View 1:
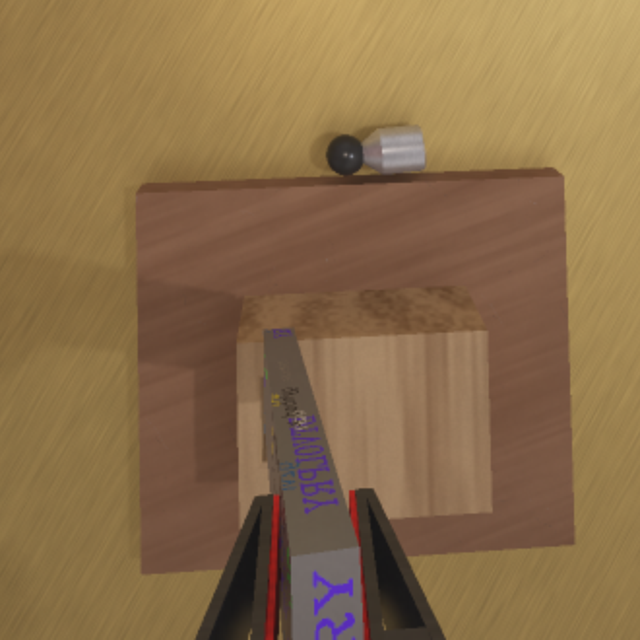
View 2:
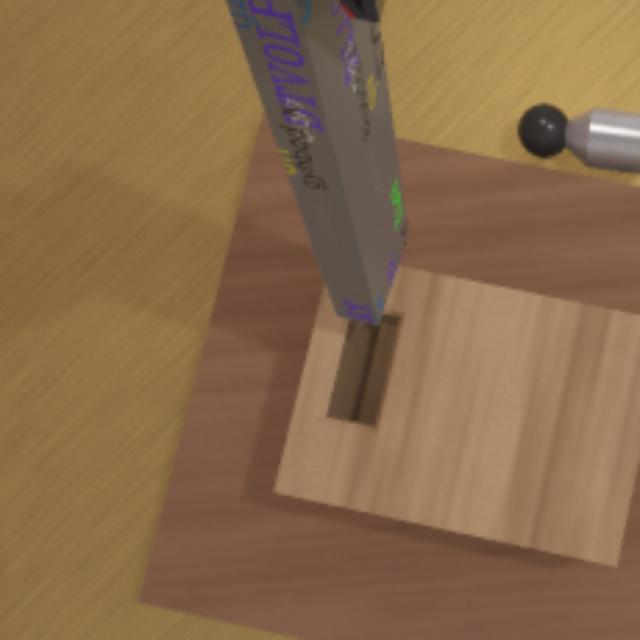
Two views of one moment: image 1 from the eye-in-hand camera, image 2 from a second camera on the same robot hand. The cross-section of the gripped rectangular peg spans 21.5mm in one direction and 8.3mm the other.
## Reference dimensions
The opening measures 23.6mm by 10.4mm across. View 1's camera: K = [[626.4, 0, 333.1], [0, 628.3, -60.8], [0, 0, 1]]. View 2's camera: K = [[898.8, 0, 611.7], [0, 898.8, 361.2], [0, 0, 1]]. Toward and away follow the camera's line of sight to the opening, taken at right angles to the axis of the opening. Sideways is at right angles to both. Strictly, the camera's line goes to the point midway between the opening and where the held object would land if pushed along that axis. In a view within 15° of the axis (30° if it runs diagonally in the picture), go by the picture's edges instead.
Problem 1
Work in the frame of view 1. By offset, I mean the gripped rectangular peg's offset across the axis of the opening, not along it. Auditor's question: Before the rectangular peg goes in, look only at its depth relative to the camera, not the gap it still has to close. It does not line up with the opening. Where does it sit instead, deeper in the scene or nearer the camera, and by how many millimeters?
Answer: Nearer the camera, 18.5 mm
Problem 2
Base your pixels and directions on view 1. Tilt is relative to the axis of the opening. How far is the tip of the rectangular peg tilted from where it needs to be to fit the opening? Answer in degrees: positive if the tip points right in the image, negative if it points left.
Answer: -4°
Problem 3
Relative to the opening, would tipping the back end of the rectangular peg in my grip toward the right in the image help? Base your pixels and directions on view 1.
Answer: No
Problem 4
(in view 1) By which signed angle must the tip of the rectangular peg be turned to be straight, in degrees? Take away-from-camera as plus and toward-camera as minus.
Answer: -18°
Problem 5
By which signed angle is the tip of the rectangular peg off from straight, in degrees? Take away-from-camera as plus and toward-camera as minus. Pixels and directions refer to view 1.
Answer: +18°
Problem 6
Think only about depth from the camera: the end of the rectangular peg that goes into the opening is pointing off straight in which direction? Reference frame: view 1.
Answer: Away from the camera
